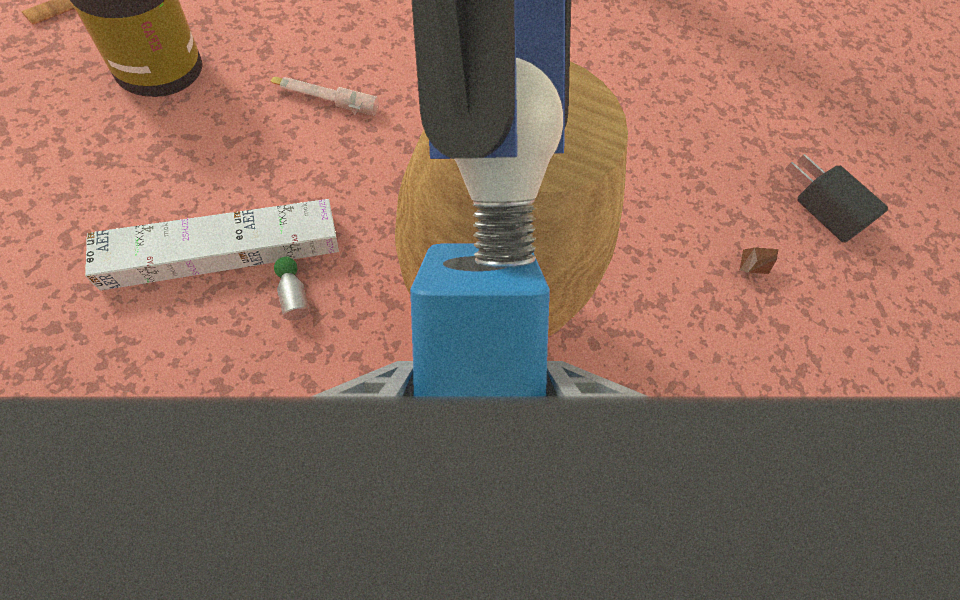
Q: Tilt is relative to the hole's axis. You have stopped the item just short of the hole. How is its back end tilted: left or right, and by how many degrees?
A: Left, 1.9°

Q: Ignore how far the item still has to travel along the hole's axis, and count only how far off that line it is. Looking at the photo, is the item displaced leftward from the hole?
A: No
